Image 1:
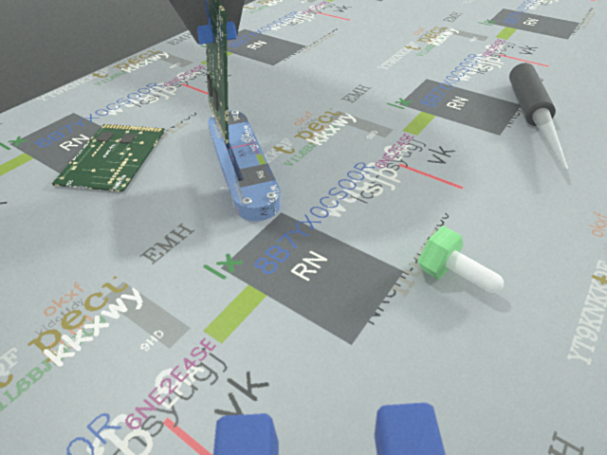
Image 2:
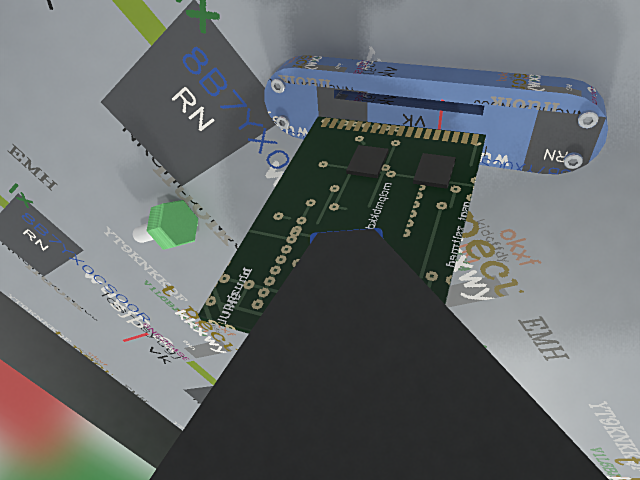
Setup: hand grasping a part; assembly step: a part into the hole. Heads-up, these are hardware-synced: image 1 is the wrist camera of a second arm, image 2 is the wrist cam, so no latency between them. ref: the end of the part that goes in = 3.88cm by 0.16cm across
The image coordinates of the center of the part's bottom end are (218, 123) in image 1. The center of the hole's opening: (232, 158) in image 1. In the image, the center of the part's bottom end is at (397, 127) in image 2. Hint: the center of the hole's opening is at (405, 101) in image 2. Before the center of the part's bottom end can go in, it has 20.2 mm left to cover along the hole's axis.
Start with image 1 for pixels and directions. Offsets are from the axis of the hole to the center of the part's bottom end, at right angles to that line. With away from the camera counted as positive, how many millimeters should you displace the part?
-2.1 mm
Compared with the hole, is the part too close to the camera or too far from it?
Too far
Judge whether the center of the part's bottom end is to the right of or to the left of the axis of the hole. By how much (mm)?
left, 4.5 mm
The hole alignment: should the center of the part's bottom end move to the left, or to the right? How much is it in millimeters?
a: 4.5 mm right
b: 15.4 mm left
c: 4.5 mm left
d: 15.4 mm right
a
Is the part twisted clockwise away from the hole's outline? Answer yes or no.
No
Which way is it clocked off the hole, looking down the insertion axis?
Counterclockwise
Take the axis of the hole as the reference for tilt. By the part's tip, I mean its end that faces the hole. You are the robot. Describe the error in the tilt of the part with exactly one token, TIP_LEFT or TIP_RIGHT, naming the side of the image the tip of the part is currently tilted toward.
TIP_LEFT
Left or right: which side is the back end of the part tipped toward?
Right
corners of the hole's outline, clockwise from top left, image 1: (222, 138), (227, 137), (244, 180), (238, 181)
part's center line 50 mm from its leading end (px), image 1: (214, 16)
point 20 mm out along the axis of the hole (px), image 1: (227, 124)
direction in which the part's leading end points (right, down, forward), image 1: [-0.10, 0.73, 0.68]
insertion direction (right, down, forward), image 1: [0.01, 0.71, 0.70]
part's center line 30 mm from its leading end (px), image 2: (357, 221)
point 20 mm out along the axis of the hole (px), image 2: (385, 141)
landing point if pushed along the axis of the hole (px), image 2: (416, 87)
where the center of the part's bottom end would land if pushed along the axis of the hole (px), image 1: (223, 157)
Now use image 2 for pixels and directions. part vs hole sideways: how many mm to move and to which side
1.0 mm, left
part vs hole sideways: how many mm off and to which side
1.0 mm, right
